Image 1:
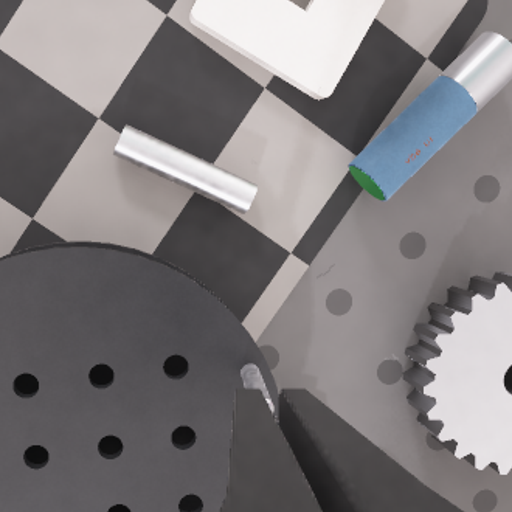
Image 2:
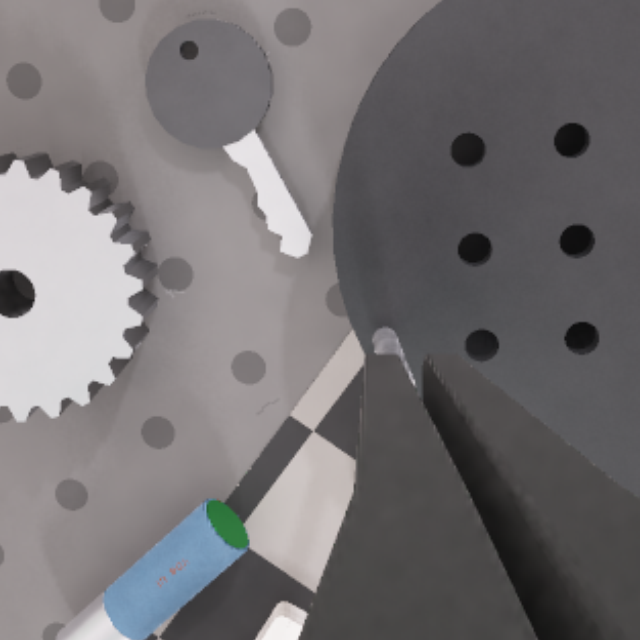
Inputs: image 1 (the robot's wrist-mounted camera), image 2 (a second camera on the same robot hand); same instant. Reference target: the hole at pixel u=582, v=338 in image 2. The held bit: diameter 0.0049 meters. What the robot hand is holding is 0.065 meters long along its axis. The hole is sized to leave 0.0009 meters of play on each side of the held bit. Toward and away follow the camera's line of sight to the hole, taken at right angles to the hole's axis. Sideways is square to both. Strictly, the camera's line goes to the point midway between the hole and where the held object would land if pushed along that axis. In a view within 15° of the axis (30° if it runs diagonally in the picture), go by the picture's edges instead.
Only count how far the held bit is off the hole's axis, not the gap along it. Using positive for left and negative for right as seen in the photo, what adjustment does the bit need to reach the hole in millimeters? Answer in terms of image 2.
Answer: -36 mm

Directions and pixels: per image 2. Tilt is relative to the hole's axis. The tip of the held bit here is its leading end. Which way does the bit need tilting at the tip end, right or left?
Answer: Right

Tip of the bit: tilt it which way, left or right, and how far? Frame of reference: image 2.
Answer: 4.9° to the right

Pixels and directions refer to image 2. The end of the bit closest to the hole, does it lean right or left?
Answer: It leans left.
